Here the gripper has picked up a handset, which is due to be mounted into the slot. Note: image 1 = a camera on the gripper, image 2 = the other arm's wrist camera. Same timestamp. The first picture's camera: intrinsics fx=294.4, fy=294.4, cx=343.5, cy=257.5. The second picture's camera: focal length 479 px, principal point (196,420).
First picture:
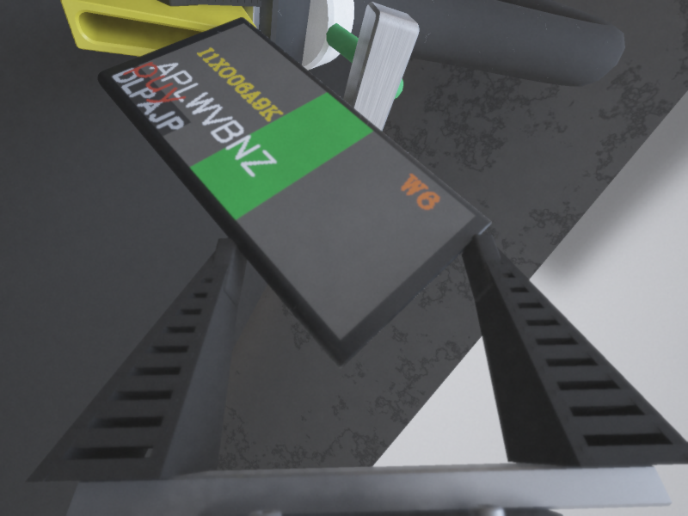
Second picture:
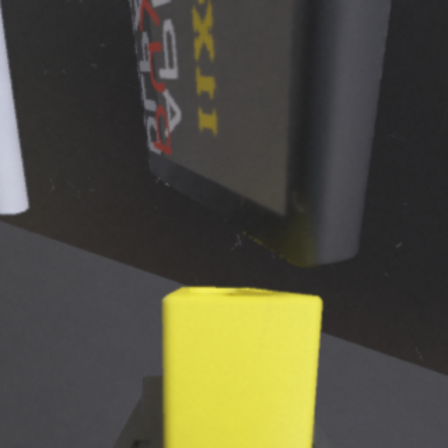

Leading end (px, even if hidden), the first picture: (180,52)
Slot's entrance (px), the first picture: (177,41)
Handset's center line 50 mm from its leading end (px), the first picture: (254,124)
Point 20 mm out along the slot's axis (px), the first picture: (182,59)
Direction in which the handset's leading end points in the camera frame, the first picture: [-0.67, -0.69, 0.26]
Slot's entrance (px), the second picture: (221,290)
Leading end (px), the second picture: (224,203)
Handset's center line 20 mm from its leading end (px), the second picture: (219,46)
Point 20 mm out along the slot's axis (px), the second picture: (224,159)
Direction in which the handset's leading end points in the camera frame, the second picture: [0.08, 0.79, 0.61]
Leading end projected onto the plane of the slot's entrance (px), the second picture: (223,290)
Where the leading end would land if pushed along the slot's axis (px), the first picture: (177,40)
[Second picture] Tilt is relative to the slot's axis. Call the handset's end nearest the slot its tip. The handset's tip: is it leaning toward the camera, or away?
away
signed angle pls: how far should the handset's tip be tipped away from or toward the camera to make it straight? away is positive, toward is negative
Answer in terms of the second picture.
-22°
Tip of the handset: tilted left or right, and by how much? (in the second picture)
Right by 3°
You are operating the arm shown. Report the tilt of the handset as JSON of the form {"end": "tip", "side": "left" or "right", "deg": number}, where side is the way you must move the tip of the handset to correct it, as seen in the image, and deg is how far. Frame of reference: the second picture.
{"end": "tip", "side": "left", "deg": 3}
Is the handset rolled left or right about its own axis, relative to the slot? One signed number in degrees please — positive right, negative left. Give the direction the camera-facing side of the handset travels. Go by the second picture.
19
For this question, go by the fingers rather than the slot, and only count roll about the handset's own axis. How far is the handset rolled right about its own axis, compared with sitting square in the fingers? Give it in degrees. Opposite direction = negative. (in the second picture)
-5
